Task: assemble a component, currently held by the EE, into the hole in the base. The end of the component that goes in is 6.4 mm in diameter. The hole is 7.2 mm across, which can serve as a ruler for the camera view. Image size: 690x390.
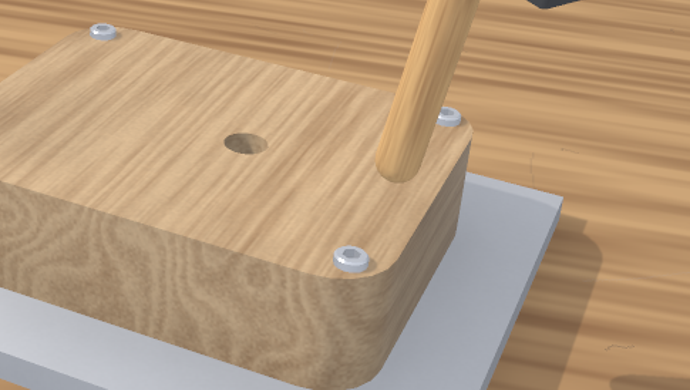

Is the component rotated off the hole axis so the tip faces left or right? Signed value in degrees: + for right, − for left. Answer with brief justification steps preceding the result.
Tip at (391, 178)
20 mm back along its center line: (433, 57)
If it were straight, that would be at (410, 48)
The difference has a component of 23.9 px right
At about 7.59 px/mm, that's 23.9 / 7.59 = 3.1 mm
Its back end leans asin(3.1 / 20) = 9° that way, so its tip points left
Answer: -9
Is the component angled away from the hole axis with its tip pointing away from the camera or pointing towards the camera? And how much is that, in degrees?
4 degrees away
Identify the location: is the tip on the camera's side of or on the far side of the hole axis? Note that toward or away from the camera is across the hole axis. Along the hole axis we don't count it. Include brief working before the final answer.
Tip at (391, 178), hole at (246, 143)
Gap along the axis ≈ 10.6 mm
Pushed straight in, it lands at (382, 243)
Its miss has a component of 81.5 px towards the camera
Scale that way ≈ 3.24 px/mm
Offset = 81.5 / 3.24 = 25.2 mm
Answer: camera's side
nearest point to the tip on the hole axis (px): (251, 84)
